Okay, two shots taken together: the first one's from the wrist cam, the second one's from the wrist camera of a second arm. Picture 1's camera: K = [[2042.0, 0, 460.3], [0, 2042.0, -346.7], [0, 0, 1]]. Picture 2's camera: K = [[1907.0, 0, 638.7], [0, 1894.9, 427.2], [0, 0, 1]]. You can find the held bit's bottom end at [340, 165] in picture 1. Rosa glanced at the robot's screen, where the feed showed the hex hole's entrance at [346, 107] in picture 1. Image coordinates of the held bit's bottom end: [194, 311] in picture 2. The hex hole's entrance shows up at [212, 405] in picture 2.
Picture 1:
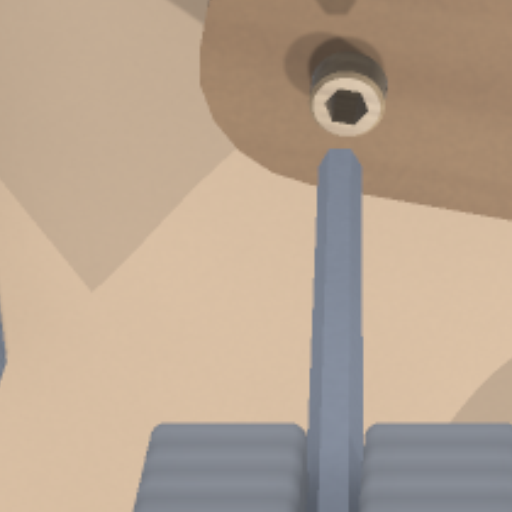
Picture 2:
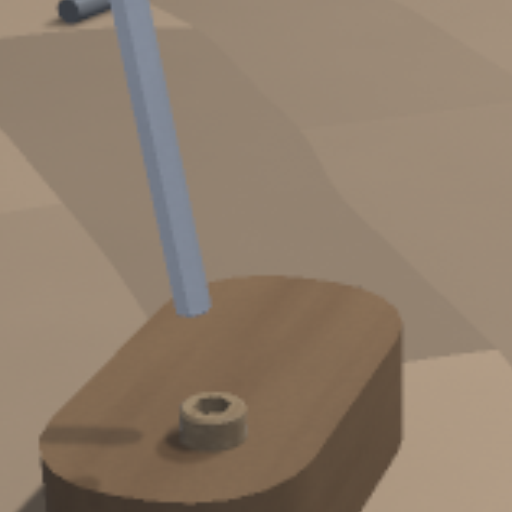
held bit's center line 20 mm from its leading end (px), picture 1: [337, 290]
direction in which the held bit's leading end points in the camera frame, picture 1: [-0.05, -0.21, 0.98]
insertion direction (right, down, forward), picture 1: [0.02, -0.36, 0.93]
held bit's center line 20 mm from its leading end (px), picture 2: [153, 117]
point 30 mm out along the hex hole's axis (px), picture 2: [195, 126]
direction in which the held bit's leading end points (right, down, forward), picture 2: [0.09, 0.90, 0.42]
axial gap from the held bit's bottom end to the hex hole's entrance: 10.4 mm
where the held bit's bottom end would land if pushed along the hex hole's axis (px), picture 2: [200, 403]
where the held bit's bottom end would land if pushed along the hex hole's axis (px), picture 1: [349, 94]
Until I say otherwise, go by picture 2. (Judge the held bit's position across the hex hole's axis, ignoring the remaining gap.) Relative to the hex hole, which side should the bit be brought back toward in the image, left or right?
Right
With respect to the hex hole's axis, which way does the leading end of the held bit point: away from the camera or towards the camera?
towards
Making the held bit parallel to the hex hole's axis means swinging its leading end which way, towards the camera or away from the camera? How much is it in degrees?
6° away
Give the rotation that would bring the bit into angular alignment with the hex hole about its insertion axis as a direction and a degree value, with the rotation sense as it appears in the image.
clockwise 11 deg
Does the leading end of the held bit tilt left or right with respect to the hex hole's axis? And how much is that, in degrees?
7° right
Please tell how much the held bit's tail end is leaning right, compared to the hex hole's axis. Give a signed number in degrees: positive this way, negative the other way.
-7
